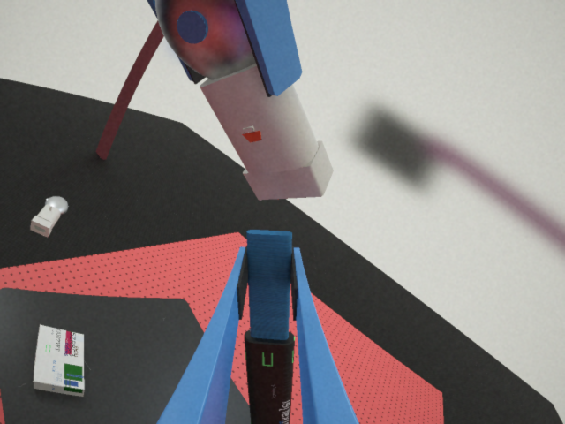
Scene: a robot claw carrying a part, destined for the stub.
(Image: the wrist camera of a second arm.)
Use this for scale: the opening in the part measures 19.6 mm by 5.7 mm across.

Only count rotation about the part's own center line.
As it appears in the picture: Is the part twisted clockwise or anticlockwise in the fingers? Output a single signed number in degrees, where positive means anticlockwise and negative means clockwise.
19.7
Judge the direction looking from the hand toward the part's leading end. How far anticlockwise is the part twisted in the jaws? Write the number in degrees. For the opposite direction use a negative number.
19.7
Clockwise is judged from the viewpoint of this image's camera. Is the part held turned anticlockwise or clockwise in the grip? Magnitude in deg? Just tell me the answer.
Anticlockwise, 19.7°
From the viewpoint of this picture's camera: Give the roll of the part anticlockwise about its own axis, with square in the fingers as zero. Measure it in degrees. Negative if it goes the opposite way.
19.7
